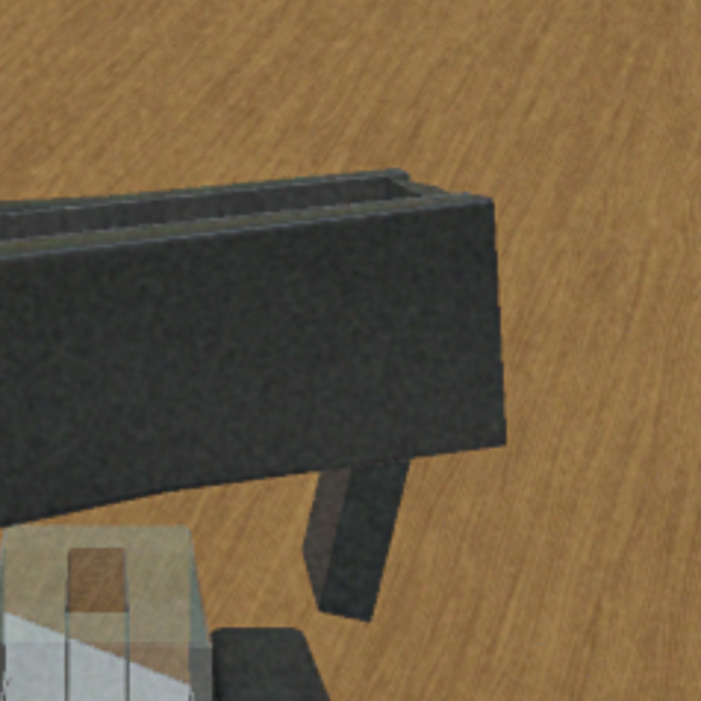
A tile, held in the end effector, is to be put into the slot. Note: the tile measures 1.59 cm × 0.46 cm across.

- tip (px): (333, 585)
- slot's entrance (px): (97, 578)
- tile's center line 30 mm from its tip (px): (411, 260)
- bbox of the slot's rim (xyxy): [65, 547, 129, 612]
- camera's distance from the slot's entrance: 14.4 cm
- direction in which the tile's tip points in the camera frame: [-0.20, 0.97, 0.14]

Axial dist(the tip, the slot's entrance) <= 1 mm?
yes
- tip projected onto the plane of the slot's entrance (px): (333, 595)

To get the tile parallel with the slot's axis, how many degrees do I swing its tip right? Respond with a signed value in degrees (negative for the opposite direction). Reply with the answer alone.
12

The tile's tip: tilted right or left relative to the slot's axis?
left

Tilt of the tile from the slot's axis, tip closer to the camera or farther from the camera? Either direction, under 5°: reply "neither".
neither

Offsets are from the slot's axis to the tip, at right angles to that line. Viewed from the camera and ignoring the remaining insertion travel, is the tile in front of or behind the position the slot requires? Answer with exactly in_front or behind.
in_front

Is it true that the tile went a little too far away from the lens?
No

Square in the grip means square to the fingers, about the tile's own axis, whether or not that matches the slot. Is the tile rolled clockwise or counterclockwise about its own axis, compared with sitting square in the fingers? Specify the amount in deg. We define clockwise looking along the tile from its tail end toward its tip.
clockwise, 8°
